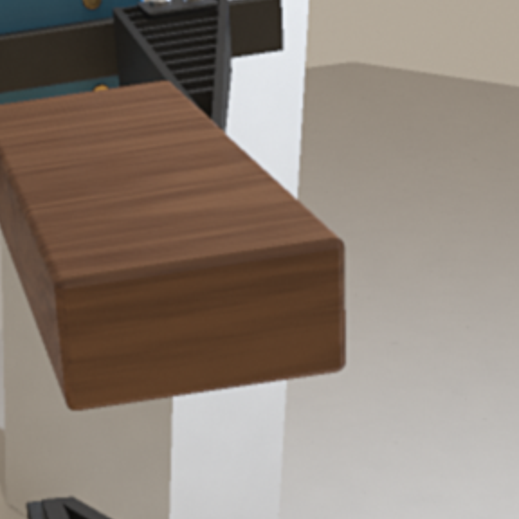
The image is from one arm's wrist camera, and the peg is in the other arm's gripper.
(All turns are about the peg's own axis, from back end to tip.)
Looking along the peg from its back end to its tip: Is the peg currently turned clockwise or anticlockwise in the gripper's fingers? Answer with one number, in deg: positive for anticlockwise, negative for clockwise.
1

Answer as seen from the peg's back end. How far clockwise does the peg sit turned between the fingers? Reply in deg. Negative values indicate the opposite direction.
-1
